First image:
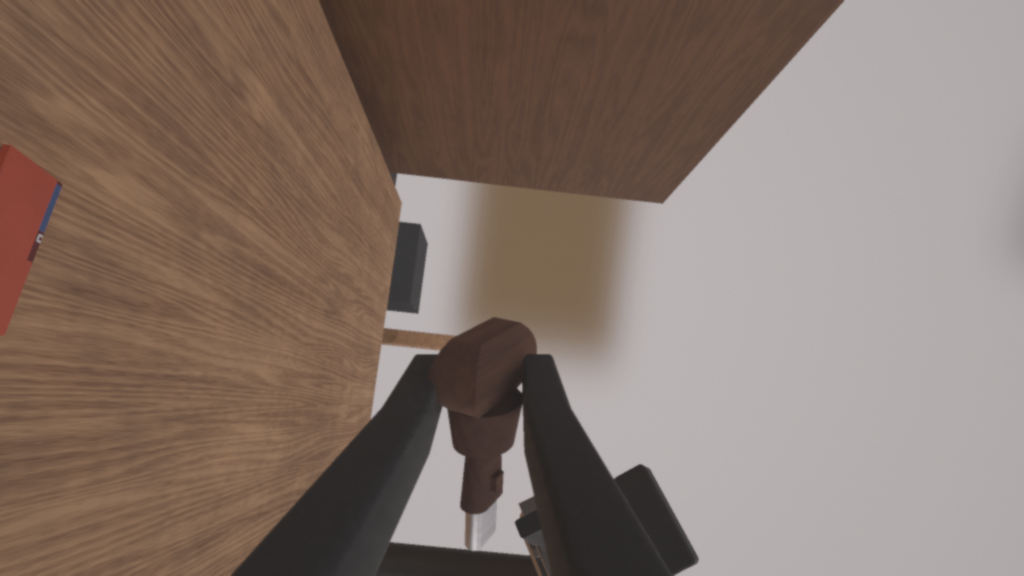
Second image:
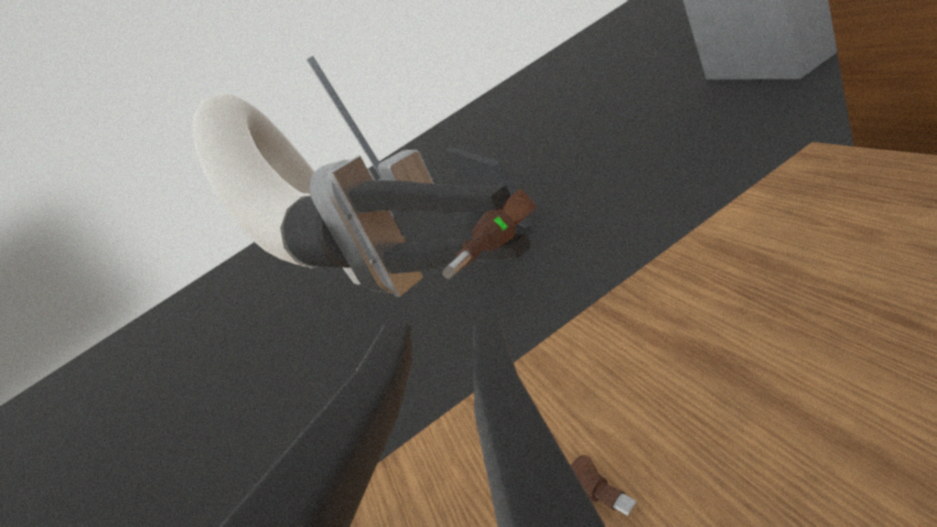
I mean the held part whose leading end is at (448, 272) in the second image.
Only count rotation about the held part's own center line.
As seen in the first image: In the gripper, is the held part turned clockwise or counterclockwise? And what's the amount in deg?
clockwise, 27 degrees
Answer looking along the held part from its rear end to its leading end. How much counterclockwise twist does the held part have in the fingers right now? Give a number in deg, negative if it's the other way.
-27
